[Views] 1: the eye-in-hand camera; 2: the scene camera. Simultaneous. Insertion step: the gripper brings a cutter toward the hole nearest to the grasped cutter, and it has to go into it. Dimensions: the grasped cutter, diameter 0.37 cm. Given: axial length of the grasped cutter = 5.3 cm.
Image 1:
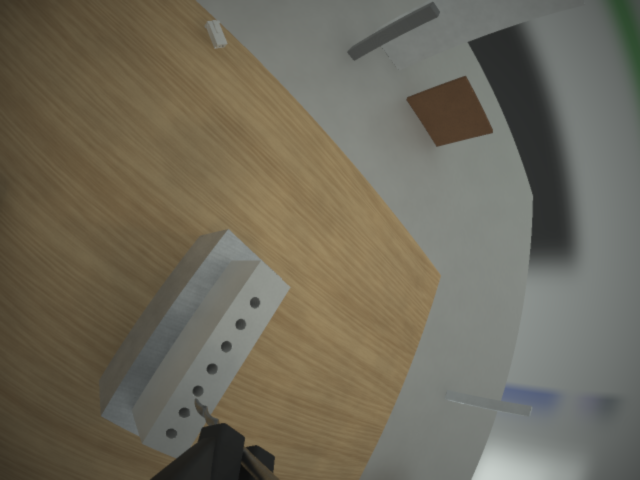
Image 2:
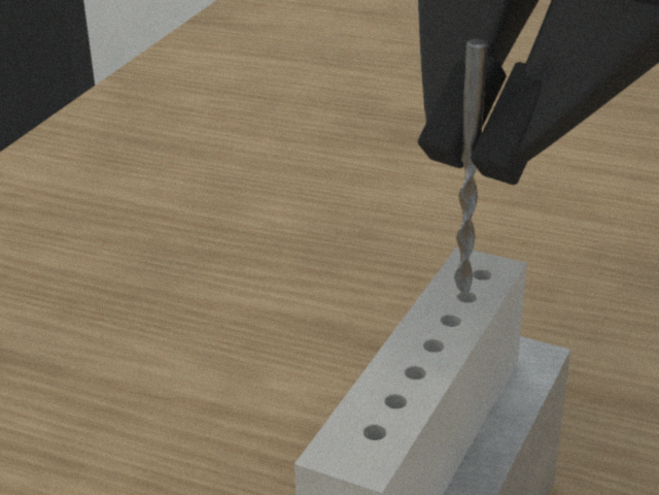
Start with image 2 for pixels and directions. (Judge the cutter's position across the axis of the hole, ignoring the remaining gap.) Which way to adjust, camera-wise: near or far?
Near.

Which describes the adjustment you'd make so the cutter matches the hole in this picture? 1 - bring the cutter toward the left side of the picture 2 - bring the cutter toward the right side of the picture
1
